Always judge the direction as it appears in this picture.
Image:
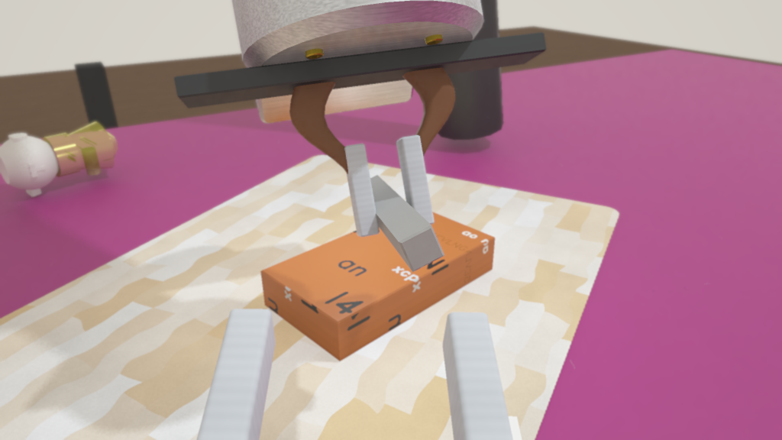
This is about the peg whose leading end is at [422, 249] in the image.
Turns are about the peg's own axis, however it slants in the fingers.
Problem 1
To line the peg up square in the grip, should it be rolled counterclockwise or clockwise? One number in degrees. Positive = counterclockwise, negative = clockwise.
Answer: -17.4

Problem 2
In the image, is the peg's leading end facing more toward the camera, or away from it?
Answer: toward
